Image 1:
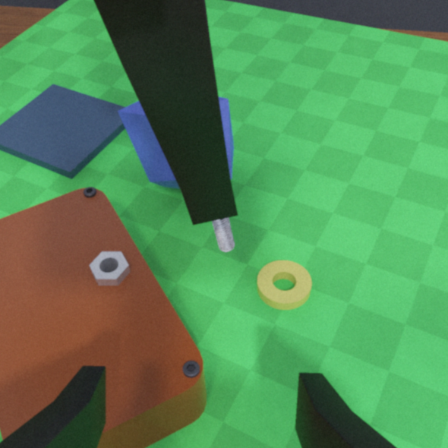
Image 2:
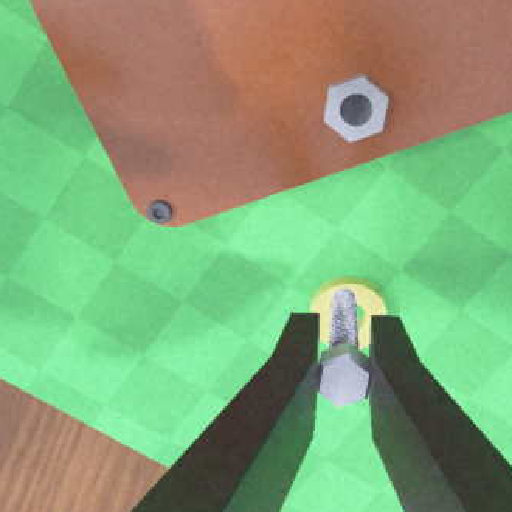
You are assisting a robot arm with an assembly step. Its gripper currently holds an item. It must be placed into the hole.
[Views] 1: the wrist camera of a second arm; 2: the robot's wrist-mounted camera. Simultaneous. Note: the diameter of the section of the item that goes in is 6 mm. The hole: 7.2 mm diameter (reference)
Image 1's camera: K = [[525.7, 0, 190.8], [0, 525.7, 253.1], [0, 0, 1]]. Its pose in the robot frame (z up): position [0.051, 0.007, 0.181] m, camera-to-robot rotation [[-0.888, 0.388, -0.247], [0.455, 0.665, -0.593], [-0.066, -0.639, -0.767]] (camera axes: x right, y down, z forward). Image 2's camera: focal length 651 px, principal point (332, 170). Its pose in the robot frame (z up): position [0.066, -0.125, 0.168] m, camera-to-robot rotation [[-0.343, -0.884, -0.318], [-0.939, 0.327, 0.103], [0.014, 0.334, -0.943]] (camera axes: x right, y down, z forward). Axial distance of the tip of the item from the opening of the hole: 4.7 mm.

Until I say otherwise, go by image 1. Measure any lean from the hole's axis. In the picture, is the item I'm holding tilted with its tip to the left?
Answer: No
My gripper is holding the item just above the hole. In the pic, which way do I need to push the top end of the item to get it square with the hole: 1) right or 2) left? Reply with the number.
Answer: 1
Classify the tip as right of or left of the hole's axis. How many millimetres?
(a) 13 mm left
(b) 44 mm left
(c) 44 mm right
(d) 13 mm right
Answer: c
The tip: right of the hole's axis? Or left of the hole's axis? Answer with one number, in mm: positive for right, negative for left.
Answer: 44
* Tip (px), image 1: (226, 245)
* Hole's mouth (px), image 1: (108, 265)
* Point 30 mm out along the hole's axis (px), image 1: (91, 208)
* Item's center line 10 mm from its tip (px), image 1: (222, 228)
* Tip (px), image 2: (343, 299)
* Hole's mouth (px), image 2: (356, 110)
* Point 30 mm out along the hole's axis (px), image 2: (364, 152)
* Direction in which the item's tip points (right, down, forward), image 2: [0.02, -0.20, 0.98]
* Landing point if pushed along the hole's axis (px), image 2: (343, 289)
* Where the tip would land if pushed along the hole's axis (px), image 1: (227, 254)
